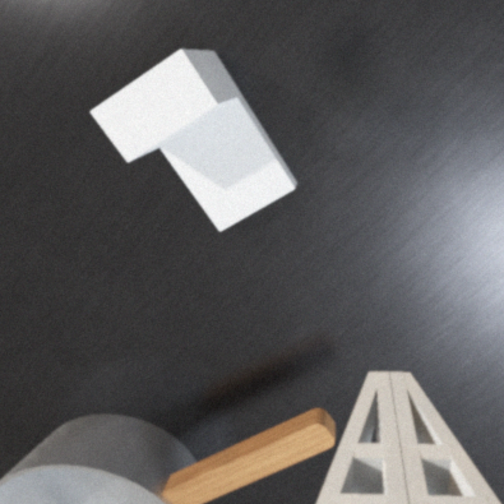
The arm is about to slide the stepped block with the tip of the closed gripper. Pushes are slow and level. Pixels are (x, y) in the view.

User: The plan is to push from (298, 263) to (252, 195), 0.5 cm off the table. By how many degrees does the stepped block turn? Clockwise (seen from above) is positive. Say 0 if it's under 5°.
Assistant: 0
